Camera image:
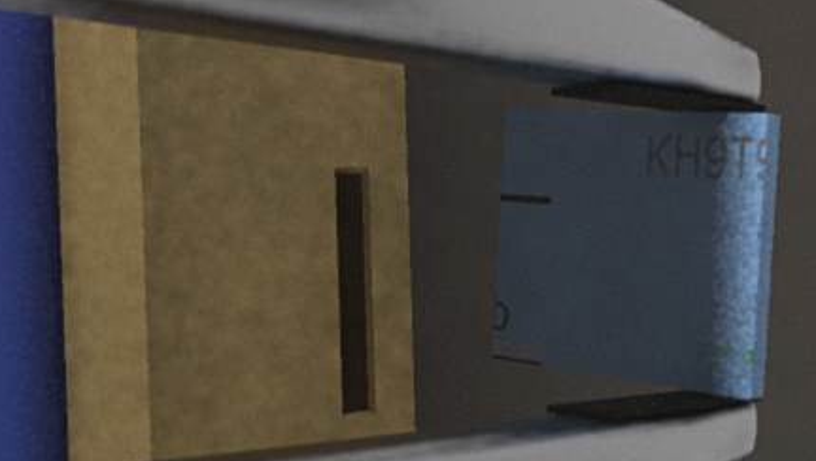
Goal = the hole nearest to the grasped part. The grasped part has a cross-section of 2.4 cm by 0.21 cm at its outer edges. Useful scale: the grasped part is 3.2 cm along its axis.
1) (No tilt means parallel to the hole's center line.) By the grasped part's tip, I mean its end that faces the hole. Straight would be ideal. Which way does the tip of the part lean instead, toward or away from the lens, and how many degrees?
Away from the lens, 2°

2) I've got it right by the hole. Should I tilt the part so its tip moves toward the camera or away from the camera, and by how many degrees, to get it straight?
Tip toward the camera, 2°

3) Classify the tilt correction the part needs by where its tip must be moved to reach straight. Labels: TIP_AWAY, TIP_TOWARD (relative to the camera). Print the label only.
TIP_TOWARD

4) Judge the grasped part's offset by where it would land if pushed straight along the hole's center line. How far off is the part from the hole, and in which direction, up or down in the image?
6 mm up

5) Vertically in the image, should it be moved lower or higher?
Lower

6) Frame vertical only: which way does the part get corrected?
Toward the bottom

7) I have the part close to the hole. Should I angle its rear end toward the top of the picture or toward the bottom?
Top

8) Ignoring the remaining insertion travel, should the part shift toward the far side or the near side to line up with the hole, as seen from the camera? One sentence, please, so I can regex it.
It should shift toward the far side.

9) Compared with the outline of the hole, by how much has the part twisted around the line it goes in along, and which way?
Clockwise, 3°.
